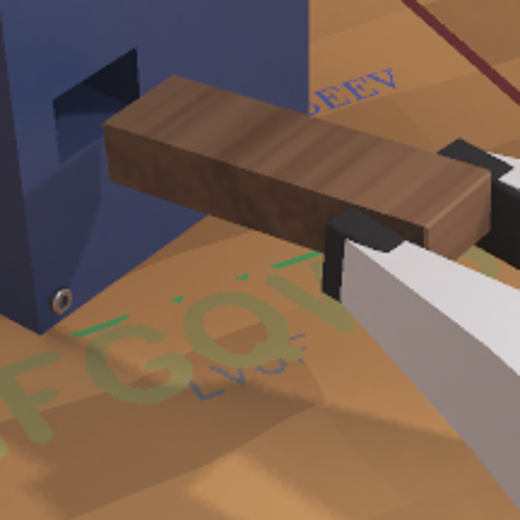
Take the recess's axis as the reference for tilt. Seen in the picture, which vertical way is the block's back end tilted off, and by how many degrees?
Up, 5.8°
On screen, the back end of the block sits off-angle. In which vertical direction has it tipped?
Up
